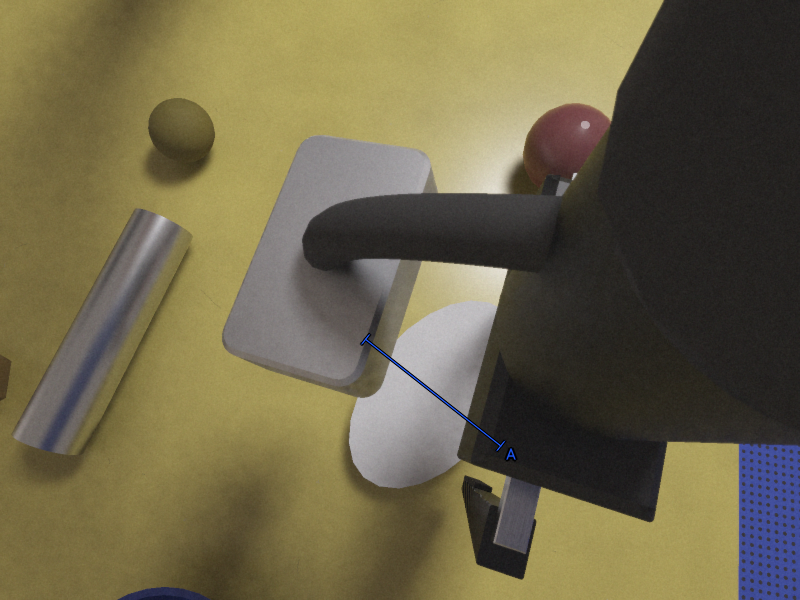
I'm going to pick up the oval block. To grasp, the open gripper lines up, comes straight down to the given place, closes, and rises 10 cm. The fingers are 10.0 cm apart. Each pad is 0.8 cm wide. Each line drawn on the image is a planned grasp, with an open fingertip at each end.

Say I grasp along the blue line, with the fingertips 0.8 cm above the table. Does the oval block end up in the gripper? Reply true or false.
true
